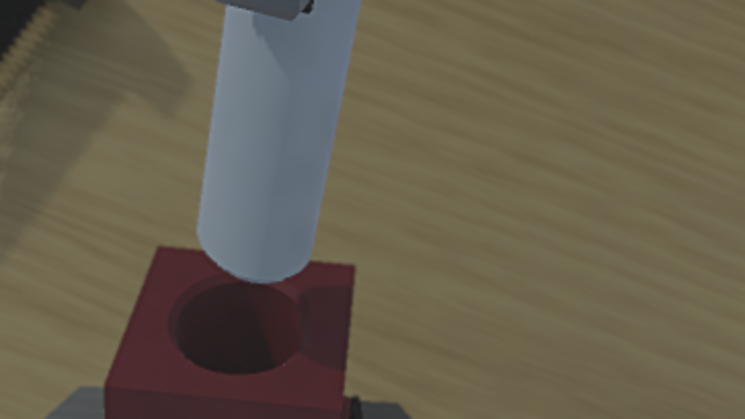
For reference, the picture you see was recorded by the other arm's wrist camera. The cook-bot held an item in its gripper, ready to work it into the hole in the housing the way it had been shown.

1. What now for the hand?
Swing the item's back end 5.9 deg left, pivoting on its tip. Turn it 12.1 deg clockwise, as seen from its back end. Shift the item 1.0 mm left and 1.2 mm to the far side. Then push it straight in.
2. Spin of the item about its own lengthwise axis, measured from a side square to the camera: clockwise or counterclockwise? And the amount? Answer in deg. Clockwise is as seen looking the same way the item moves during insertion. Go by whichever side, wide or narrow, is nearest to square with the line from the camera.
counterclockwise, 9.7 deg
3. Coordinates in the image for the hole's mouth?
(241, 319)
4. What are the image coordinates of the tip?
(253, 246)
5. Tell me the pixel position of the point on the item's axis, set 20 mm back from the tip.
(281, 71)
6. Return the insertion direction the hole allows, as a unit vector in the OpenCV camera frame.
[-0.06, 0.83, 0.55]
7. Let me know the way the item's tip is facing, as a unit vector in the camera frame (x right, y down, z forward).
[-0.17, 0.82, 0.55]
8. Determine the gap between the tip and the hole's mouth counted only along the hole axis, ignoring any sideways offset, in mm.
10.4 mm
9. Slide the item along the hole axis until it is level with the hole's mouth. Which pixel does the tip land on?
(249, 325)
